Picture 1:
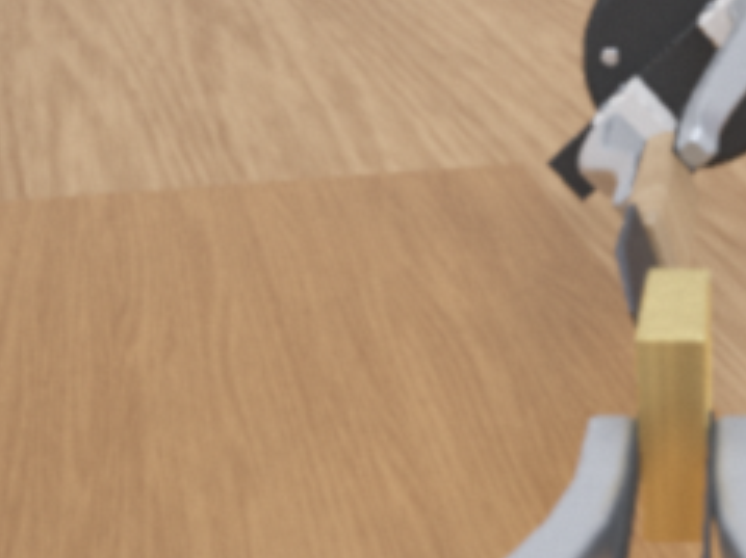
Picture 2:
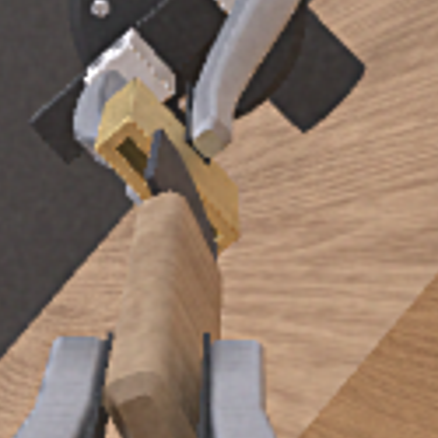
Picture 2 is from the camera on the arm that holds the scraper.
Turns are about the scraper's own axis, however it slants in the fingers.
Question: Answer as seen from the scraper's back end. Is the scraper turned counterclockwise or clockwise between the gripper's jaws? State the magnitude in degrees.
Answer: 24° counterclockwise
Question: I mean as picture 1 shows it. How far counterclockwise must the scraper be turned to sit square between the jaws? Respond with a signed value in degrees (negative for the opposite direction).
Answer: 24
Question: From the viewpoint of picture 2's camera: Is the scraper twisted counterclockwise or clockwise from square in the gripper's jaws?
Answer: Counterclockwise
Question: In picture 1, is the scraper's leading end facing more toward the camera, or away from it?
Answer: Toward
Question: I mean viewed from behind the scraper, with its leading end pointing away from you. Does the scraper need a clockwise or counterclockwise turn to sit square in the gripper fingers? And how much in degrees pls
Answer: 24° clockwise
